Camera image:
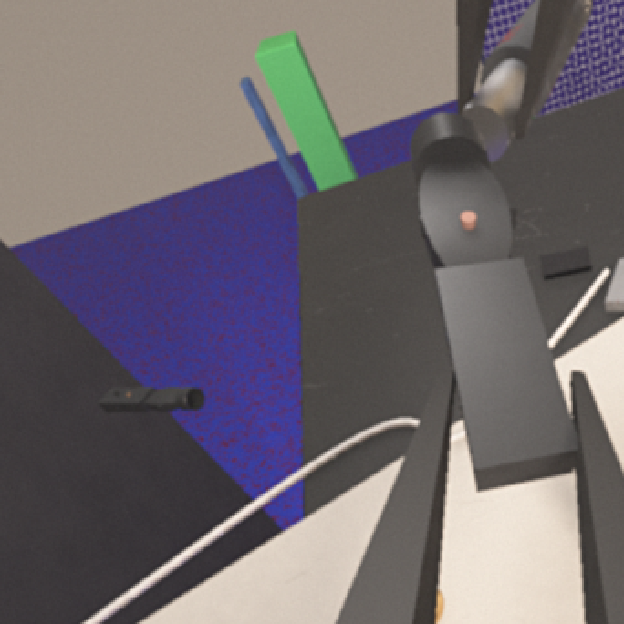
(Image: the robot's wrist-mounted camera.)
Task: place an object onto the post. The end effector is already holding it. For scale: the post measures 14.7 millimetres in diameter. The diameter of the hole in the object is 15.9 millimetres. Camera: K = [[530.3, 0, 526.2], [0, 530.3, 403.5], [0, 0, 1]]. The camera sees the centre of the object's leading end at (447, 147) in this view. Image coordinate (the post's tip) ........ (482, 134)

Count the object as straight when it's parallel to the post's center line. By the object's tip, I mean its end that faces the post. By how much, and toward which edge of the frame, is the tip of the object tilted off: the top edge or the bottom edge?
13° toward the top edge
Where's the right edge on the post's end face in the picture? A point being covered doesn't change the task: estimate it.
(508, 136)
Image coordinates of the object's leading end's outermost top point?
(443, 112)
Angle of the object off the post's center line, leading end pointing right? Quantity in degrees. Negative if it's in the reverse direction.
-25
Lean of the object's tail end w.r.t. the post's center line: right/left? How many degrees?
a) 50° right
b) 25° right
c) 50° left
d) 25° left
b
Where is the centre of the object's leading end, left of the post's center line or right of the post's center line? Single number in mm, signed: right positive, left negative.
-7
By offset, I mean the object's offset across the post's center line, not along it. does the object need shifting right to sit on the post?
yes
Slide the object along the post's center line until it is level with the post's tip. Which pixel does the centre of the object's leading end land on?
(458, 131)
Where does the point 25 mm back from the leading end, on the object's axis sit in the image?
(463, 214)
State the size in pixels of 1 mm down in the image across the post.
3.9
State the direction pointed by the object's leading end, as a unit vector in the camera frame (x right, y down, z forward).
[-0.23, -0.86, 0.46]
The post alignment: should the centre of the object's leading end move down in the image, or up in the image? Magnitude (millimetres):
0 mm
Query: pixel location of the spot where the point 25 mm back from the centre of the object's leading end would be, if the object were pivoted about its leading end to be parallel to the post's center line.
(413, 193)
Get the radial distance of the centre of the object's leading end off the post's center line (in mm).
7
